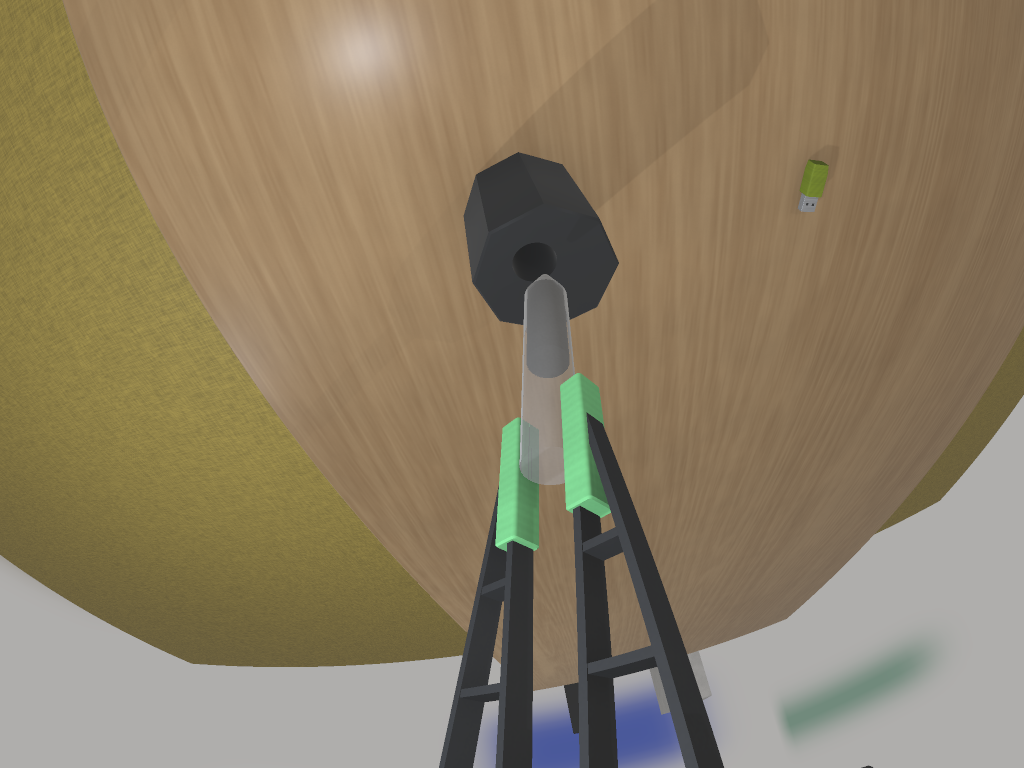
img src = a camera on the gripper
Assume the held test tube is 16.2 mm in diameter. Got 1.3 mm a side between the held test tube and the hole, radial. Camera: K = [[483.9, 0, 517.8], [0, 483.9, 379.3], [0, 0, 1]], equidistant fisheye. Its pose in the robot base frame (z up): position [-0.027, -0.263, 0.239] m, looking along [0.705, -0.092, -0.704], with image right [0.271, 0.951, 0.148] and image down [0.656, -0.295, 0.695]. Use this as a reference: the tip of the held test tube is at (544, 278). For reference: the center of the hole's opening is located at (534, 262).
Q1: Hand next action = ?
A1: Swing the held test tube's back end 9° right and 6° away from the camera, pivoting on its tip. Move the held test tube 1.7 mm left and 3.2 mm toward the camera. Then guide it straight in.
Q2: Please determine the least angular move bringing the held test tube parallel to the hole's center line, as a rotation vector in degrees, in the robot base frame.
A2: [-9, 5, 0]
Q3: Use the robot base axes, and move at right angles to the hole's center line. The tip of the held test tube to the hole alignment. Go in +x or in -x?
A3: -x
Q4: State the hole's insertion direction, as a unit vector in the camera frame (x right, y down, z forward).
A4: [-0.15, -0.70, 0.70]
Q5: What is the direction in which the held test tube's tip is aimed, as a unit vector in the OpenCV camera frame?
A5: [0.02, -0.67, 0.74]
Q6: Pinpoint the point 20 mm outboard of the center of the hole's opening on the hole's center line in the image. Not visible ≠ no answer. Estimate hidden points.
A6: (544, 288)
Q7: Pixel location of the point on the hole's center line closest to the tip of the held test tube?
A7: (538, 273)
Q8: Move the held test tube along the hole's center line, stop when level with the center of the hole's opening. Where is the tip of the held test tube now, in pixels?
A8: (540, 267)
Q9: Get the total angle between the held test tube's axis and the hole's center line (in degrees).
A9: 10°
